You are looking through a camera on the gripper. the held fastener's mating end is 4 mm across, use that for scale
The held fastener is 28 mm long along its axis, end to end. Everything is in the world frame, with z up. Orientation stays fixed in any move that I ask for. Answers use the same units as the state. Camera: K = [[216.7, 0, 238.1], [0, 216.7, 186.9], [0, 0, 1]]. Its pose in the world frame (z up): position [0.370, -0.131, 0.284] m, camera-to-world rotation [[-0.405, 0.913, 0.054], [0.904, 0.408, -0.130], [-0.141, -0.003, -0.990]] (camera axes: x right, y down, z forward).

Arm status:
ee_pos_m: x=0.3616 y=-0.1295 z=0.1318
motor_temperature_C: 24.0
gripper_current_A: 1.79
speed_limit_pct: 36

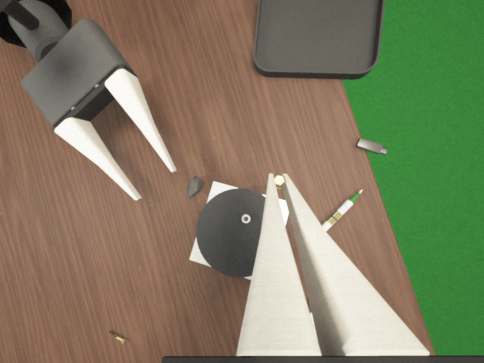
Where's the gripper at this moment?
x=0.3616 y=-0.1295 z=0.1318
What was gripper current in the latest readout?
1.79 A
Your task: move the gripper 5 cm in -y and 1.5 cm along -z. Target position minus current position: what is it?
x=0.0000 y=-0.0500 z=-0.0150
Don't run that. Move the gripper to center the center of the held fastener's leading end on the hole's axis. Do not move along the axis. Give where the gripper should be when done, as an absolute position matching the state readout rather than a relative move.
x=0.3938 y=-0.1478 z=0.1369
